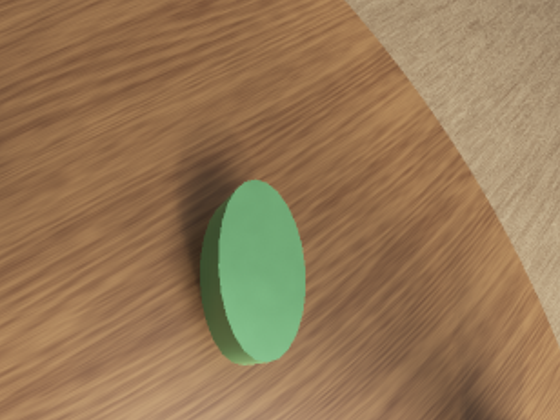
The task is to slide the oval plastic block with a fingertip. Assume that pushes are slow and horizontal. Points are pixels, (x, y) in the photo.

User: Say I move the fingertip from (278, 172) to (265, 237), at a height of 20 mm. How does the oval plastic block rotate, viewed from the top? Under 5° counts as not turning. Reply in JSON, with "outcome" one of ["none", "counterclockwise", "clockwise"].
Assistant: {"outcome": "none"}

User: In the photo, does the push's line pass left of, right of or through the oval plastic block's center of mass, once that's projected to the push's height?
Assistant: Through it

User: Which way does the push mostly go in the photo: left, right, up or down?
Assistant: down
